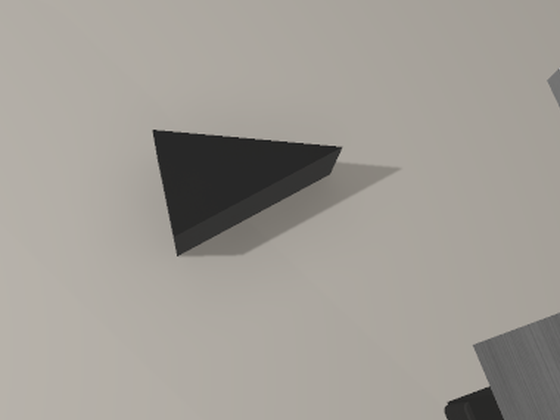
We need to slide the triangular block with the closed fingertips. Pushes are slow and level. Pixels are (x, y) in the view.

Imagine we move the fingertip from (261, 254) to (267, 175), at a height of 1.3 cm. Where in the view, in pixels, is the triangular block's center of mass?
(222, 183)

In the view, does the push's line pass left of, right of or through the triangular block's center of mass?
Right of it

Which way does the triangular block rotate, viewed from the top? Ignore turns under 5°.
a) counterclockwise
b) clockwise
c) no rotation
a
